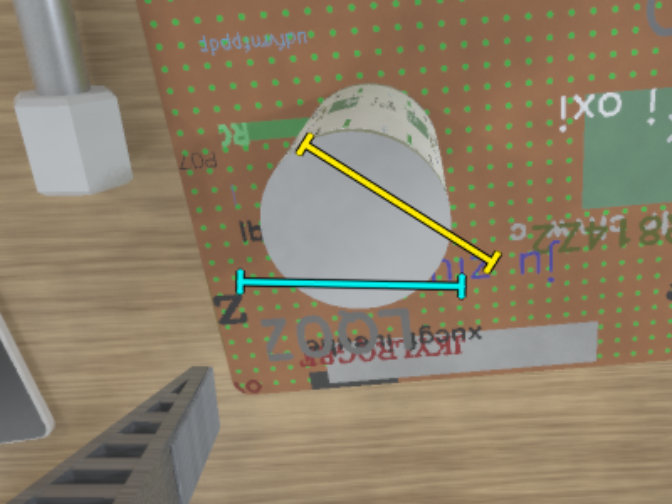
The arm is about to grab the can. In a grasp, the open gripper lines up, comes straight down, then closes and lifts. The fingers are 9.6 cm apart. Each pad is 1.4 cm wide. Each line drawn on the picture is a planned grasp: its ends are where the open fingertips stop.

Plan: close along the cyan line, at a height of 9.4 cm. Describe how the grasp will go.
It slips out as the fingers close.
